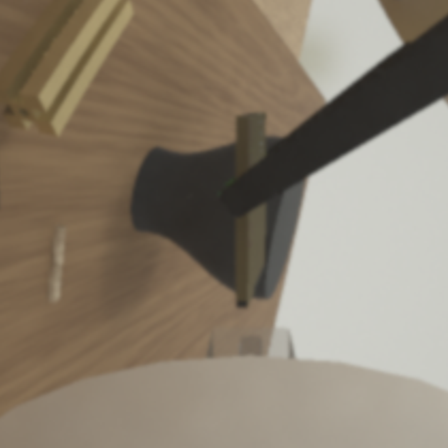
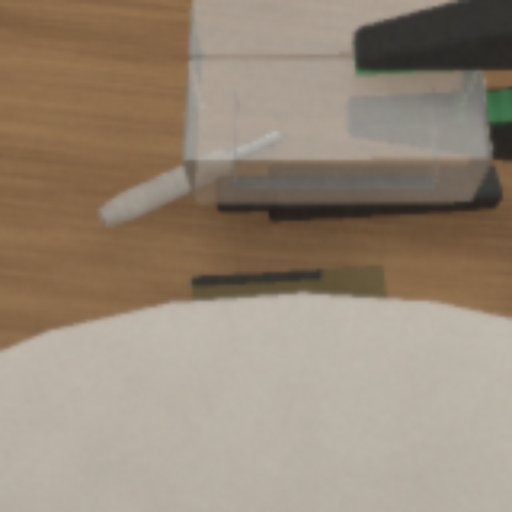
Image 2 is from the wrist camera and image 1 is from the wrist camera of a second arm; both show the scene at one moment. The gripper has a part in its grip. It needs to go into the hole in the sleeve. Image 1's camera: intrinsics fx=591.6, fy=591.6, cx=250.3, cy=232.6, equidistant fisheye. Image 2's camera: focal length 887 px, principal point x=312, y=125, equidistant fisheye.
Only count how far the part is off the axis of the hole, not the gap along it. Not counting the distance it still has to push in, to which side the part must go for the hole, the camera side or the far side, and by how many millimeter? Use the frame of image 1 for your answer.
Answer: To the camera side, 6.3 mm.
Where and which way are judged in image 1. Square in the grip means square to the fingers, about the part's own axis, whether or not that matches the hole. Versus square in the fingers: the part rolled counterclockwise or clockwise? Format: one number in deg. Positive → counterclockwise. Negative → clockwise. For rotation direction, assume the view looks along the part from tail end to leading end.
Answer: -8
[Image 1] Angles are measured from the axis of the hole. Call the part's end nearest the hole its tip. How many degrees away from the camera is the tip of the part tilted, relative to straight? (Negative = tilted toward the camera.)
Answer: 6°
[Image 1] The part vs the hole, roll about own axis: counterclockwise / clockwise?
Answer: clockwise
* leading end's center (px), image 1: x=251, y=286
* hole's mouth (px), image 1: x=250, y=358
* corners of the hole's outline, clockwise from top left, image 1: x=239, y=336, x=261, y=336, x=264, y=385, x=237, y=385
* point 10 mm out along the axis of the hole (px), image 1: x=250, y=305
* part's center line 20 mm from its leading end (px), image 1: x=252, y=180
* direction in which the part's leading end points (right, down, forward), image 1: [0.00, 0.97, 0.23]
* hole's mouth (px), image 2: x=336, y=182
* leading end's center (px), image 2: x=287, y=273
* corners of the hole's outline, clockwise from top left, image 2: x=233, y=177, x=439, y=176, x=434, y=187, x=235, y=189
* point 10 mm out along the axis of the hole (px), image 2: x=337, y=257
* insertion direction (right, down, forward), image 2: [-0.01, -0.91, 0.41]
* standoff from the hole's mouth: 12.0 mm
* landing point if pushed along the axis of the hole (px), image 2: x=287, y=182
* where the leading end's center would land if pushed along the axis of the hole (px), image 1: x=251, y=347
